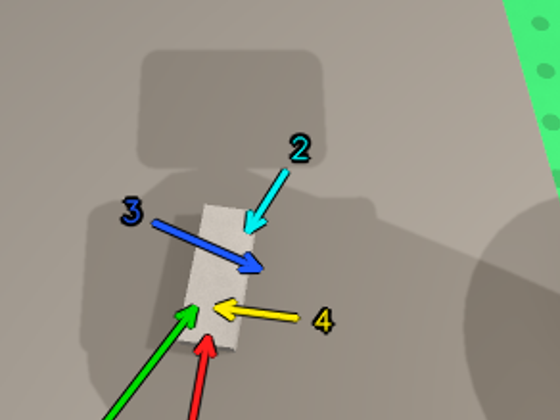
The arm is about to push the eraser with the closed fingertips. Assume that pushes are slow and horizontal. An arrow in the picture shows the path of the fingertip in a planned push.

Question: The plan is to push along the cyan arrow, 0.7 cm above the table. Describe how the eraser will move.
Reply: It slides along with almost no turn.
